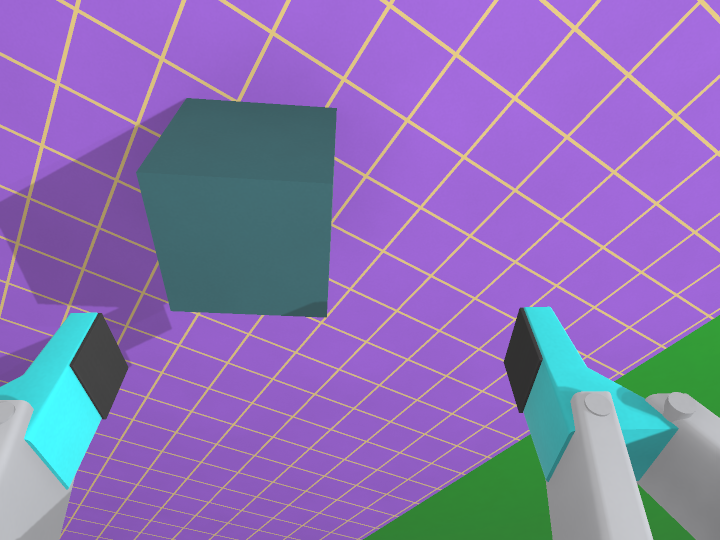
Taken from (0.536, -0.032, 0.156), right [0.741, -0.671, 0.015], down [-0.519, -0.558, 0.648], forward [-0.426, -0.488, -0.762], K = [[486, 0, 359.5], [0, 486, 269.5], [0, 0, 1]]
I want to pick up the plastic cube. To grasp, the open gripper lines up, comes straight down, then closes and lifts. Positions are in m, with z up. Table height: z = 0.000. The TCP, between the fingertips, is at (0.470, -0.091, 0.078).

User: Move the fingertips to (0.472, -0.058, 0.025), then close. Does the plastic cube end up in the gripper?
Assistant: Yes.
